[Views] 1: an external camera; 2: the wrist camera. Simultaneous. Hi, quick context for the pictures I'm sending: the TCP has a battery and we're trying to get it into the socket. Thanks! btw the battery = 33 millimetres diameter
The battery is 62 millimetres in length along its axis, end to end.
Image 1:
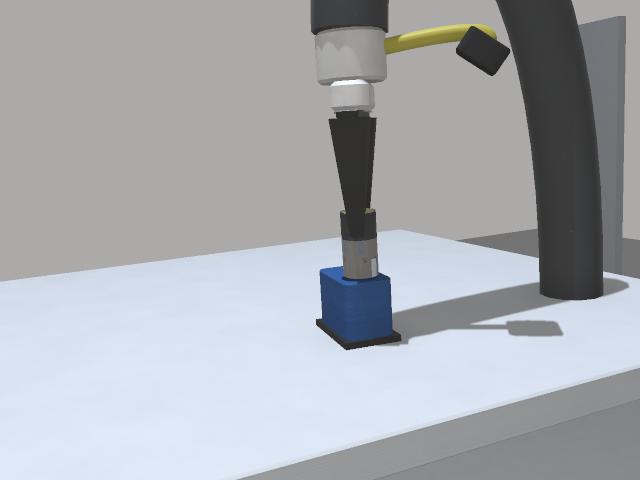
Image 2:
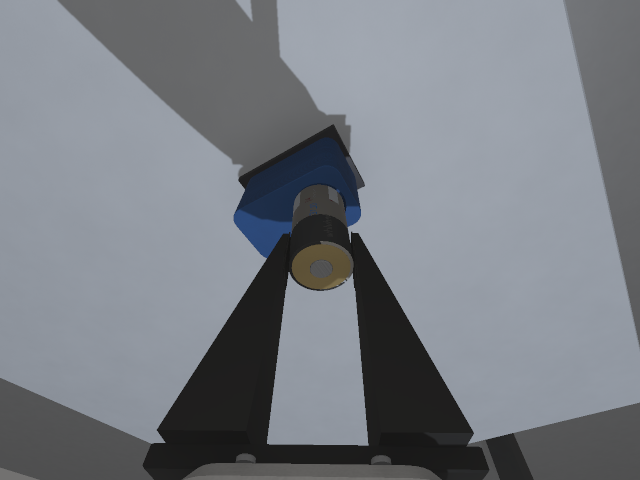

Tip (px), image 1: [361, 274]
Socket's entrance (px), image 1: [359, 277]
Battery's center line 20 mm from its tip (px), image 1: [360, 253]
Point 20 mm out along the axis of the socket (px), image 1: [358, 256]
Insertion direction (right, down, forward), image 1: [0.06, 0.99, 0.16]
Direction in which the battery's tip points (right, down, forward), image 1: [0.07, 0.98, 0.20]
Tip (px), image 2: [318, 207]
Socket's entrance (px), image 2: [320, 206]
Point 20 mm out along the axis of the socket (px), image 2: [319, 223]
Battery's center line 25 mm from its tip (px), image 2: [319, 228]
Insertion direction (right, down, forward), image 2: [0.02, -0.59, 0.81]
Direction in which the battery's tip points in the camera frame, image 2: [-0.02, -0.59, 0.81]
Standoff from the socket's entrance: 2 mm
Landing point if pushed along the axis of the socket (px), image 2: [318, 205]
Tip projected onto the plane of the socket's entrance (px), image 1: [361, 277]

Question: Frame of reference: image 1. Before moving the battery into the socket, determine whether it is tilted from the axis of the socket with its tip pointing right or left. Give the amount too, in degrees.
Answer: 0 deg

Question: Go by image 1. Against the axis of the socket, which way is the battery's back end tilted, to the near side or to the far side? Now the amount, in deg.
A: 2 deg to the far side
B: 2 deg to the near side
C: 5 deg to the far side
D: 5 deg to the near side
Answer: B

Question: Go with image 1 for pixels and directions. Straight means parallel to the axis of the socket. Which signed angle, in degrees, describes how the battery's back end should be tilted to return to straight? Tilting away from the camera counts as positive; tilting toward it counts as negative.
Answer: +2°
